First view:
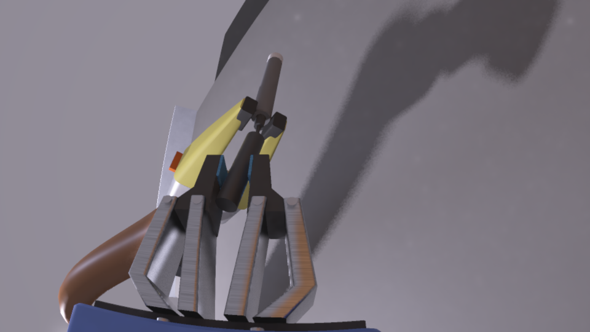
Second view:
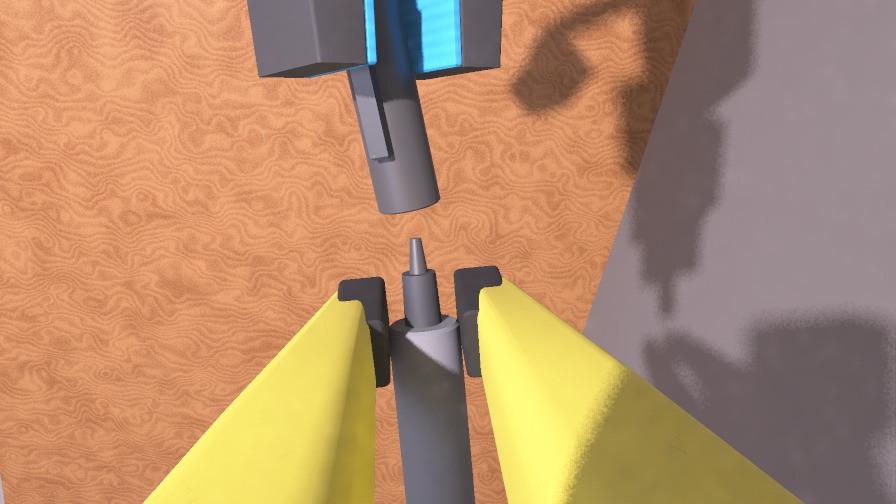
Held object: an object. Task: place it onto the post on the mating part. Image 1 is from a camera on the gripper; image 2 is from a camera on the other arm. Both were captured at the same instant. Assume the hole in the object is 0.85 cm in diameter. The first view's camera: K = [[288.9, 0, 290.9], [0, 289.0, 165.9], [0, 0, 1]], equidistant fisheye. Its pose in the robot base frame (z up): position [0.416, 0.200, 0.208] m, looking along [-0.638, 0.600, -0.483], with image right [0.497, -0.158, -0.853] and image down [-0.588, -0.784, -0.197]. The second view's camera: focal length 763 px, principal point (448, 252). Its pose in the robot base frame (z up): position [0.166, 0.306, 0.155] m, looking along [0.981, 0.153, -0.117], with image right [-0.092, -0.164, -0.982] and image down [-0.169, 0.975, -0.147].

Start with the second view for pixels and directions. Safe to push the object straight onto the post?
Not yet. Tilt the object's back end 7° to the right and 5° away from the viewer, pivoting on its leading end. Shift the object 0.6 mm toward the viewer. Then push it straight on.
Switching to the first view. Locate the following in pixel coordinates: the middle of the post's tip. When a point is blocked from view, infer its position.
(257, 133)
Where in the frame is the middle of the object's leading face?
(255, 138)
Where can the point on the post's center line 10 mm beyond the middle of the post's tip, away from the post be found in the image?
(254, 143)
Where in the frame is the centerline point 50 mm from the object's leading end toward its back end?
(226, 203)
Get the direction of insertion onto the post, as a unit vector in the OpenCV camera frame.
[0.06, -0.71, 0.70]
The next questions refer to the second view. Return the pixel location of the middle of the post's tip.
(415, 238)
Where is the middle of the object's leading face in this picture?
(409, 206)
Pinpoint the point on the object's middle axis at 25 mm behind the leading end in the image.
(379, 68)
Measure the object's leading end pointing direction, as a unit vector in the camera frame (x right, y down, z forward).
[0.20, 0.95, 0.26]
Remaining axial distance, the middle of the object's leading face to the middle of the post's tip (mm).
5.9 mm
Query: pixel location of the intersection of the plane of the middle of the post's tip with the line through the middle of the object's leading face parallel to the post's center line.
(413, 238)
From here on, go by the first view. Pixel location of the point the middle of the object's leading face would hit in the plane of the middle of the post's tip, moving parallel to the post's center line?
(257, 132)
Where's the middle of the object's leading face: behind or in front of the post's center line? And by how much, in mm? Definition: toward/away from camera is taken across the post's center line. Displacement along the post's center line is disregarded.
In front, 0.7 mm
